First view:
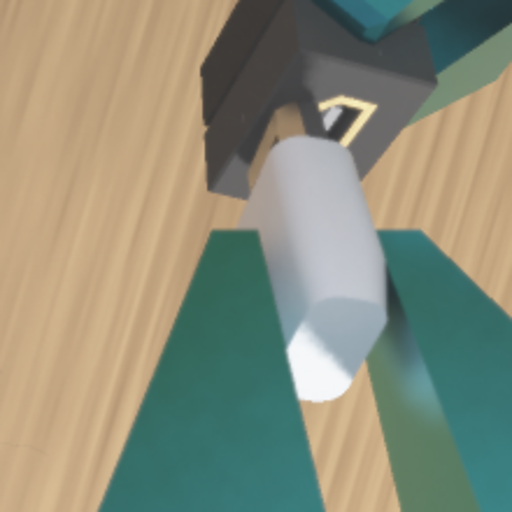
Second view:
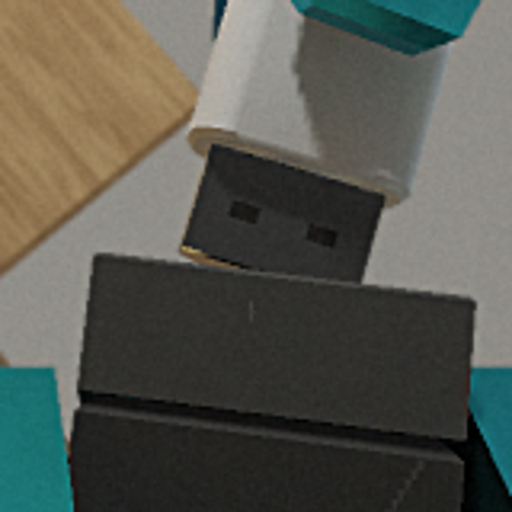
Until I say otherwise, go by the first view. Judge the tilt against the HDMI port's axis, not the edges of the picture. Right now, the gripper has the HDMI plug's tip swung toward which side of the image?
Left

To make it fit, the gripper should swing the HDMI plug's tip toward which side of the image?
Right

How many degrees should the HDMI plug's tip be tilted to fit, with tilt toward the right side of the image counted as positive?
5°

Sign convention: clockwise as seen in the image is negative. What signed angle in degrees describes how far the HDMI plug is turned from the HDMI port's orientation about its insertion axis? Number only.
4

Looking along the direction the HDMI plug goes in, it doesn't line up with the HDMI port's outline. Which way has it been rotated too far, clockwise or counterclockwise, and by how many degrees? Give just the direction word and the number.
counterclockwise 4

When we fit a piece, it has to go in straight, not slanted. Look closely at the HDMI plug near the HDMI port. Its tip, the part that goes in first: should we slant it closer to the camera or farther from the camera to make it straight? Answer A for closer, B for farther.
A

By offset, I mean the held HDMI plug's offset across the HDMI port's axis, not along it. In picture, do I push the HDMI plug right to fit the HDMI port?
Yes

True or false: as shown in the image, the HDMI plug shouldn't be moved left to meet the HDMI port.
True

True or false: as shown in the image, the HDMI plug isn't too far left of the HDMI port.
False

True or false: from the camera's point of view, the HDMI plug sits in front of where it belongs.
True

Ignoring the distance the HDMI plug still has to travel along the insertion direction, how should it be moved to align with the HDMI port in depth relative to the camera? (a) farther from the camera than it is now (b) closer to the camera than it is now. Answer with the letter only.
a

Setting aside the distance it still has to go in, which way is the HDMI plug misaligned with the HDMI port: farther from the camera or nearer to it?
Nearer
